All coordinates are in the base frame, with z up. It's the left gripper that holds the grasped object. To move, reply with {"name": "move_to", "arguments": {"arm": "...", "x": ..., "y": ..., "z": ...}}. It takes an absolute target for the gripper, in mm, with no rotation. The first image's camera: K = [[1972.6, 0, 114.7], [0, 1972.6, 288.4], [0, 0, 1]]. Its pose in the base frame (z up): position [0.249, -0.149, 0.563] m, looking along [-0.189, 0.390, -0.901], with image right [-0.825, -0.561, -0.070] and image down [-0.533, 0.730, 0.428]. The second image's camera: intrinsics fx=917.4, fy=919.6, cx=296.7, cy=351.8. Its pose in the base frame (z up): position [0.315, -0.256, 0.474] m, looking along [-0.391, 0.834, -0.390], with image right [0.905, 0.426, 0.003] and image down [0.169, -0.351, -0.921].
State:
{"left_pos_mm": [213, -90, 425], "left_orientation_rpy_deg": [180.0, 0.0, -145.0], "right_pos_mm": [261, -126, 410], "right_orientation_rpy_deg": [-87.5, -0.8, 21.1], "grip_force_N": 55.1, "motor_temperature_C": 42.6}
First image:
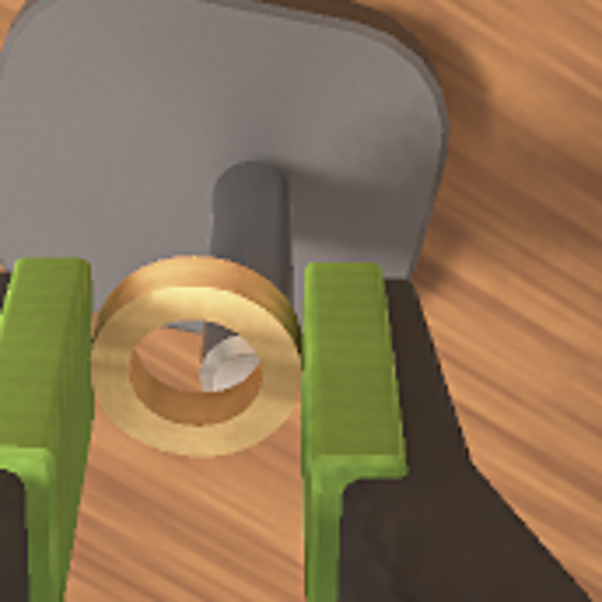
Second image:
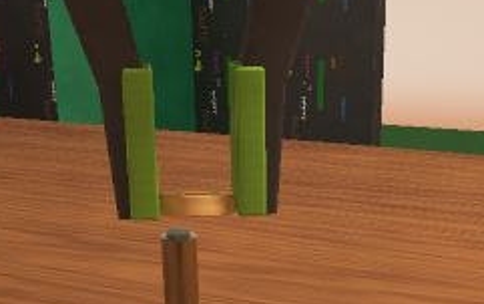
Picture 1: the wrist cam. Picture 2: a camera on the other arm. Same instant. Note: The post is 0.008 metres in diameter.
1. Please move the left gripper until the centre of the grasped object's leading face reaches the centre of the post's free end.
{"name": "move_to", "arguments": {"arm": "left", "x": 206, "y": -87, "z": 419}}
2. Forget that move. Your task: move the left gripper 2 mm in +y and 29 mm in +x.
{"name": "move_to", "arguments": {"arm": "left", "x": 242, "y": -88, "z": 425}}
